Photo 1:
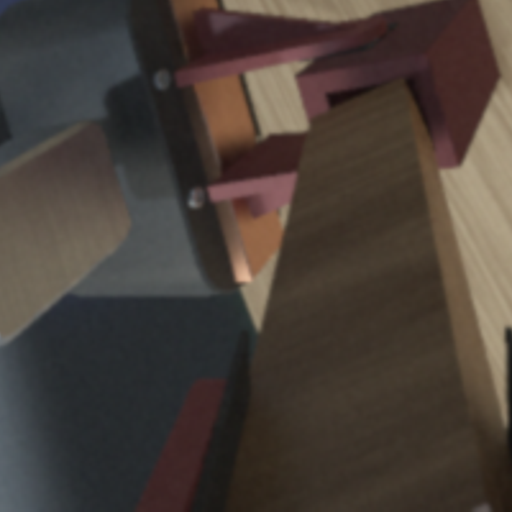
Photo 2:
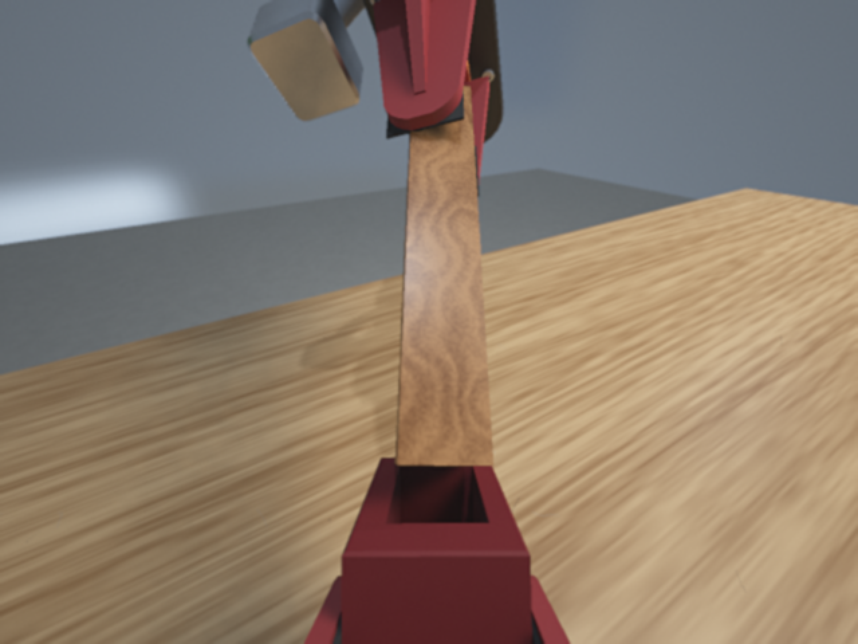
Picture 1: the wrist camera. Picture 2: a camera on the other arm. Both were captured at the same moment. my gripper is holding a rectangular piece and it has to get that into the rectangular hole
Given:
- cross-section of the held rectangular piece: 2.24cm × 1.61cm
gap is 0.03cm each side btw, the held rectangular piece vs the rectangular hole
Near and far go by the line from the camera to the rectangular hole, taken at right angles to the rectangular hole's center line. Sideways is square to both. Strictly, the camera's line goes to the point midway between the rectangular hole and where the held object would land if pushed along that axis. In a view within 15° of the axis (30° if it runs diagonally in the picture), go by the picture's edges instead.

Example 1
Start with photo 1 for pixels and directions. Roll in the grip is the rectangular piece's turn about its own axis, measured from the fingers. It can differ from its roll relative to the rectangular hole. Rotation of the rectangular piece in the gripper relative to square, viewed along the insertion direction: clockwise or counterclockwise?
Counterclockwise
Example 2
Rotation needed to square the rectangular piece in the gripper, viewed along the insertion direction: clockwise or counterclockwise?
Clockwise
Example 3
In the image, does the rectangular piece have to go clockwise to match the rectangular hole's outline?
Yes.
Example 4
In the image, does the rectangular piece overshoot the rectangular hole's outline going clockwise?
No.
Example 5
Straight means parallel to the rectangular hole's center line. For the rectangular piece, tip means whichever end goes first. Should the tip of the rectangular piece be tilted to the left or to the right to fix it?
The tip should be tilted to the right.
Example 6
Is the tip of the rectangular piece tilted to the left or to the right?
The tip is tilted to the left.
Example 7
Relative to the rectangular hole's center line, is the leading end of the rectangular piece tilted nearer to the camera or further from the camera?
Further
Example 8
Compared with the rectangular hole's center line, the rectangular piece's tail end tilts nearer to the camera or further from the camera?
Nearer
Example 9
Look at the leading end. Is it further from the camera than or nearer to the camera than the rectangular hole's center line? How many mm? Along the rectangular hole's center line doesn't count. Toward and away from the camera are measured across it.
Further, 0.1 mm
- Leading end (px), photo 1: (371, 130)
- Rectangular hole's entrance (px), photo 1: (378, 121)
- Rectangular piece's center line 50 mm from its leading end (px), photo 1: (374, 264)
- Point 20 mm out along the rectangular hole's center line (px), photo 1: (344, 164)
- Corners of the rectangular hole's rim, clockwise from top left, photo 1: (324, 92), (414, 78), (435, 150), (344, 161)
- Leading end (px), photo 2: (437, 464)
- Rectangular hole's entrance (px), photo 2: (436, 488)
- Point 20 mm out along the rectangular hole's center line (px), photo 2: (435, 386)
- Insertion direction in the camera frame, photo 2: [0.01, 1.00, -0.01]
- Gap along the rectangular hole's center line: 4.7 mm
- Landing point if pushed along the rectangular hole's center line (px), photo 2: (437, 488)
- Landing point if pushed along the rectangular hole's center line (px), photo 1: (378, 121)
